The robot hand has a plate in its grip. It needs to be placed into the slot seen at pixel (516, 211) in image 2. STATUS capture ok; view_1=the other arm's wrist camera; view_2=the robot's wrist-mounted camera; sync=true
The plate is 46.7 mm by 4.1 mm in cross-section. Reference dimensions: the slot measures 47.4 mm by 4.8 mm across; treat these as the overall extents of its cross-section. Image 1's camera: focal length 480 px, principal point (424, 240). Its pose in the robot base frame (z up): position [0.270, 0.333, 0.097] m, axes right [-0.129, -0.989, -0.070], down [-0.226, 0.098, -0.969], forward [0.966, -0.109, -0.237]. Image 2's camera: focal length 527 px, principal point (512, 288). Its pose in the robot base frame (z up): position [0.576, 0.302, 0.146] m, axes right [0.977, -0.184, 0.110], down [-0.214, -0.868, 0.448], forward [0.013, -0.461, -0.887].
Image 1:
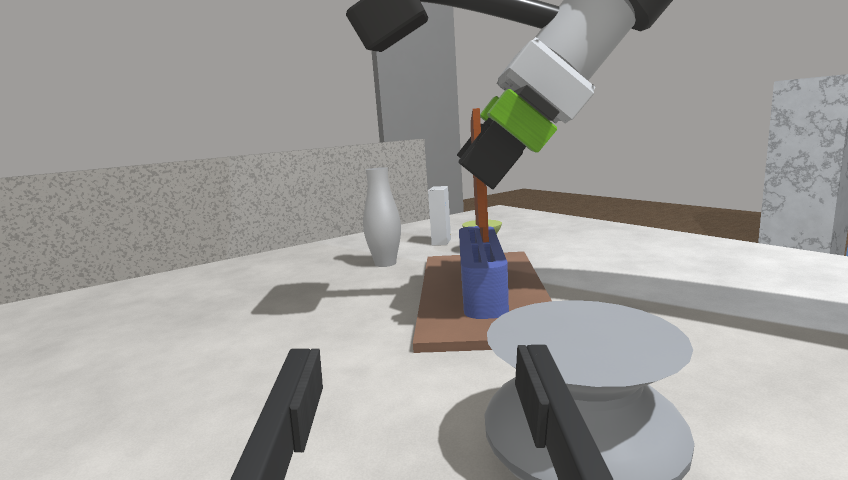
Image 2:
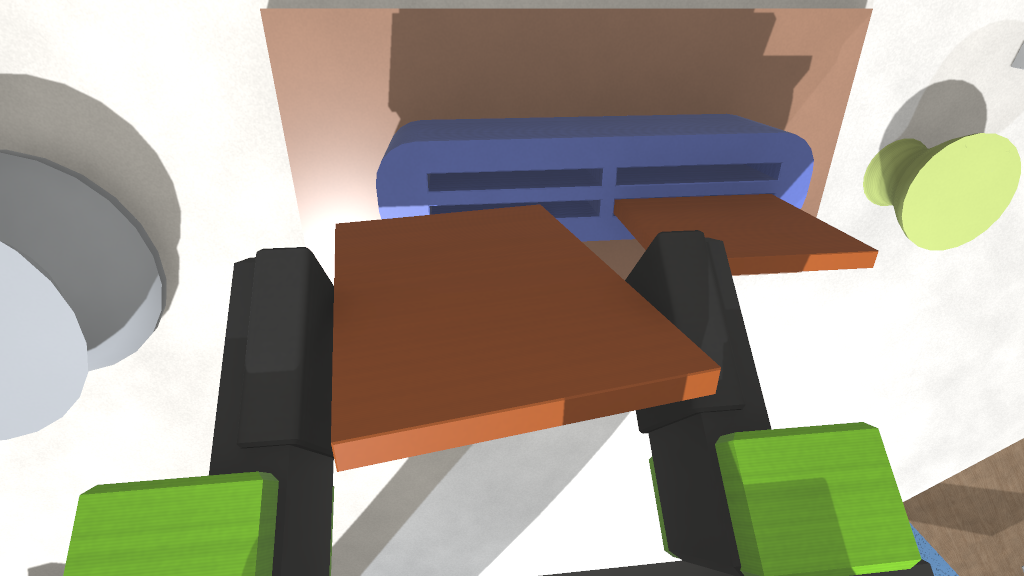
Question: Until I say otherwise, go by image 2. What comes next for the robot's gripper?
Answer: Swing the plate's tail end 10° left, pivoting on its leading end. Shift the plate 18.5 mm right and 9.0 mm away from the camera. Then push it straight in.
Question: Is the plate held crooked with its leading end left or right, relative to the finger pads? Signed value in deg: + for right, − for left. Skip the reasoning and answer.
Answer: -10
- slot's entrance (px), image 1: (489, 251)
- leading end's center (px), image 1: (480, 225)
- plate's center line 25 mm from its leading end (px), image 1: (478, 186)
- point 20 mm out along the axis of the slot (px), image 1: (487, 223)
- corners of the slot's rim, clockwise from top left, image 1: (483, 243), (489, 243), (495, 261), (488, 261)
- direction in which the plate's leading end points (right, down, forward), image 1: [0.06, 1.00, 0.06]
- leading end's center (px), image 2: (443, 221)
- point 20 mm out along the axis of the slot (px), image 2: (526, 238)
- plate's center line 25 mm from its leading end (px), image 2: (465, 264)
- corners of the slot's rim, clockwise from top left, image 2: (429, 206), (601, 200), (599, 216), (430, 223)
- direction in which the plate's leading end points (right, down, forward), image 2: [-0.28, -0.43, 0.86]
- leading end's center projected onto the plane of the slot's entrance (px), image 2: (443, 192)
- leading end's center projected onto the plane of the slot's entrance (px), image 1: (482, 260)
